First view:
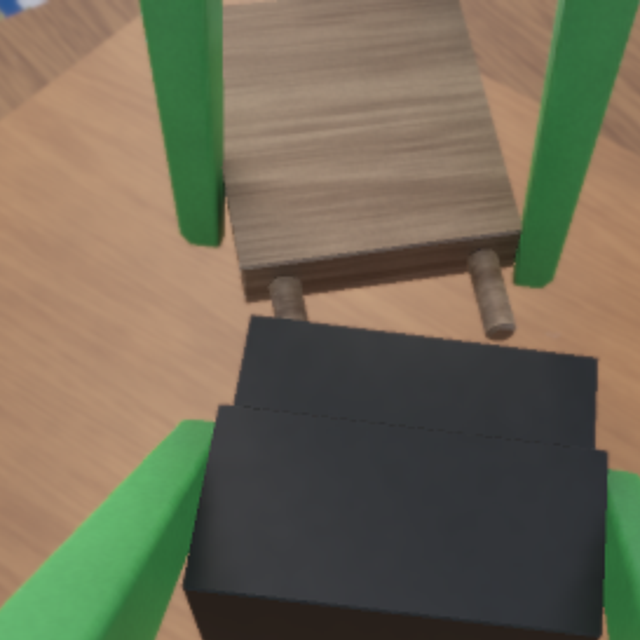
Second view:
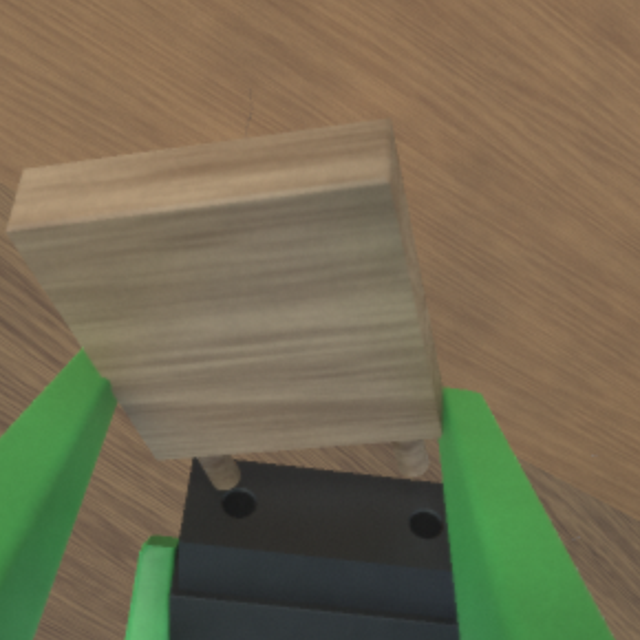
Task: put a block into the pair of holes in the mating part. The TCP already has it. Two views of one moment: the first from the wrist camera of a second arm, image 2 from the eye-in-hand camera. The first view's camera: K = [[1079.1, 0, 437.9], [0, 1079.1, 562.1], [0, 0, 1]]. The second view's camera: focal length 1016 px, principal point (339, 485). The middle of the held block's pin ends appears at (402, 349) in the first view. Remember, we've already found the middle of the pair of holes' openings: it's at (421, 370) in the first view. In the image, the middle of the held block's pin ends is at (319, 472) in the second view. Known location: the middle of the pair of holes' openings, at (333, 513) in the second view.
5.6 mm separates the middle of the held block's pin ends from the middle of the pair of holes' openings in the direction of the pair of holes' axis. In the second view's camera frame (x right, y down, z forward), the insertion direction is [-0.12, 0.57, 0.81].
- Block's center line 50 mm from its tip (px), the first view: (339, 77)
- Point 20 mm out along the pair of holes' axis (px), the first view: (434, 258)
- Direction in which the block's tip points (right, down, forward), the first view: [0.21, 0.93, -0.29]
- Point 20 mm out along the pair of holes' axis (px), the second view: (348, 437)
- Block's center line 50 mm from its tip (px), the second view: (227, 252)
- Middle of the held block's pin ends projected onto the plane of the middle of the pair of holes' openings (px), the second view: (315, 492)
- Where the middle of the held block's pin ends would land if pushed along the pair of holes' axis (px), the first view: (398, 382)
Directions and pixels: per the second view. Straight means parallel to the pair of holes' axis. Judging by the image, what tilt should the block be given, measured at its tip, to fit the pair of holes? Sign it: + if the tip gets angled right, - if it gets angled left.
-17.5°
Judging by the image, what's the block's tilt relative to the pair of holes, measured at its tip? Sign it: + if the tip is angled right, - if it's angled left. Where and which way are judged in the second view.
17.5°
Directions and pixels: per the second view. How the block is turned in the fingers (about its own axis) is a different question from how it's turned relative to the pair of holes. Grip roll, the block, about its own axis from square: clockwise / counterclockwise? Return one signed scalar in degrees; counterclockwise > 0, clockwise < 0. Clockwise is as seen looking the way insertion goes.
1.5
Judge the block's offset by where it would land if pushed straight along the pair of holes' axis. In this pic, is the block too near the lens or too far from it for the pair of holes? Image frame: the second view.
Too far
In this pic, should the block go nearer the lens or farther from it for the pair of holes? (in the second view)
Nearer
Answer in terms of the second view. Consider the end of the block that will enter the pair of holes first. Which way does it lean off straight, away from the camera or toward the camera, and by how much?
Away from the camera, 6.9°
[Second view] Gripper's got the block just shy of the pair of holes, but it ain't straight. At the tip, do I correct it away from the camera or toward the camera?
Toward
